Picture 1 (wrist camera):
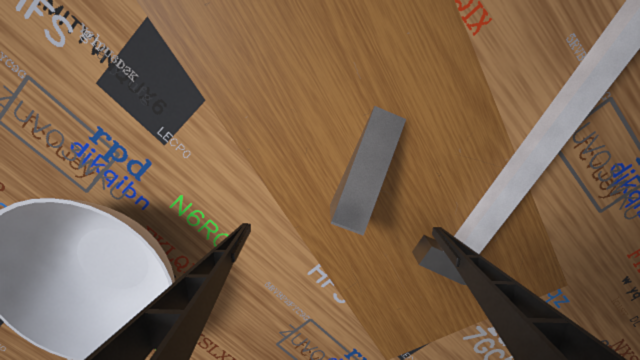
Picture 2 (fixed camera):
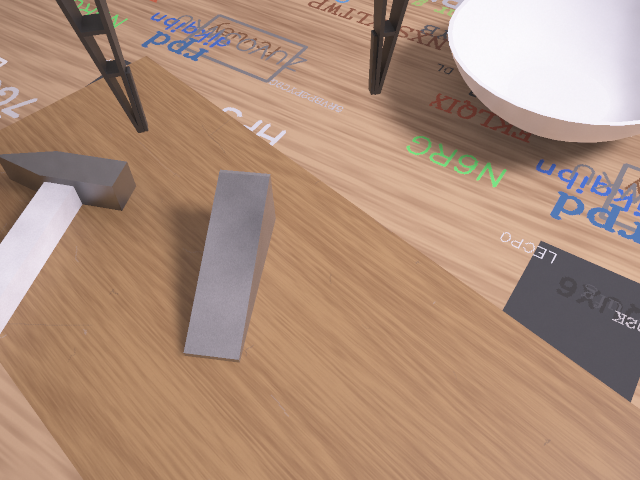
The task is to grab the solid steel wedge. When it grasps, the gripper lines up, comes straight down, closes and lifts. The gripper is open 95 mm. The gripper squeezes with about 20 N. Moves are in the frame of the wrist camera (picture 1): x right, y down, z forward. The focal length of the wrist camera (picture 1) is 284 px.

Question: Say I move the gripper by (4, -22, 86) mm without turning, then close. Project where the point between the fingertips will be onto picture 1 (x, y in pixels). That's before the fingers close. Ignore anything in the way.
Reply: (338, 184)

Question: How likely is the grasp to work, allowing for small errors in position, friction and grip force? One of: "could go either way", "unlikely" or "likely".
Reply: could go either way
